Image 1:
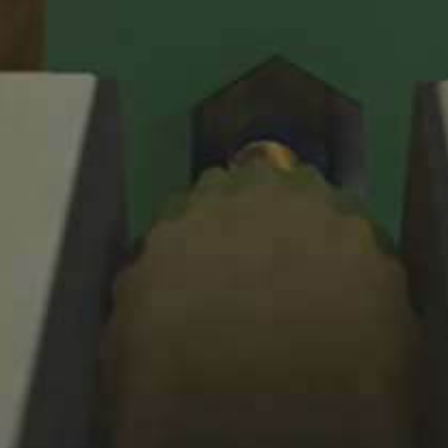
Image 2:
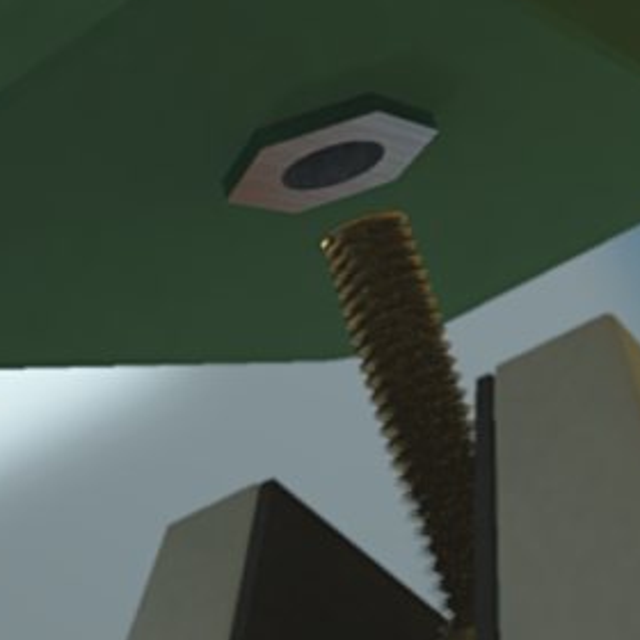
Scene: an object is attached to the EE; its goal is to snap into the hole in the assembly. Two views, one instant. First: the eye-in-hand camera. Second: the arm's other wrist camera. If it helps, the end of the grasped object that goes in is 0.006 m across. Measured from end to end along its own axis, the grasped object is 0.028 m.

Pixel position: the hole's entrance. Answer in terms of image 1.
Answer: [278, 164]
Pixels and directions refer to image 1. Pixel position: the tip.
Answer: [265, 186]
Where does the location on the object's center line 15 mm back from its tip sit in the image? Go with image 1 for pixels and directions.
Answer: [264, 262]
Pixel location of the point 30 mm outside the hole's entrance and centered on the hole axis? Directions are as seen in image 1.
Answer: [284, 363]
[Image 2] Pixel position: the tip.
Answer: [363, 227]
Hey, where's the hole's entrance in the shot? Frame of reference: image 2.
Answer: [333, 166]
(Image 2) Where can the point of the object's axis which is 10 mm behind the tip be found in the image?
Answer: [413, 380]
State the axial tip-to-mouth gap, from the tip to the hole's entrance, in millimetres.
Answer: 5 mm
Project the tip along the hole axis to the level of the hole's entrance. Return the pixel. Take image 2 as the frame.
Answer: [343, 159]
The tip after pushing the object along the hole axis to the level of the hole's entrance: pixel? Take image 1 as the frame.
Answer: [265, 165]
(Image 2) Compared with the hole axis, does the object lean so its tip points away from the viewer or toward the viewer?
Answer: Toward
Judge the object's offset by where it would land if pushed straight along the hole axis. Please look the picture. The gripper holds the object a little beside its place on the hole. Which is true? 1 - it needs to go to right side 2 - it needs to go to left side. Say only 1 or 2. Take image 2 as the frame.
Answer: 2
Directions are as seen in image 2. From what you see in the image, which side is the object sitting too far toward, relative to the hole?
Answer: The right
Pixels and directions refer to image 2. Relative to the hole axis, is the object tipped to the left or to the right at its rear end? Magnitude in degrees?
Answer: Right, 1 degree
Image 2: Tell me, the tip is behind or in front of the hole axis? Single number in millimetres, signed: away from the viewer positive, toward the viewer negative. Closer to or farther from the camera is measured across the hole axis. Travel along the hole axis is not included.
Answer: -1
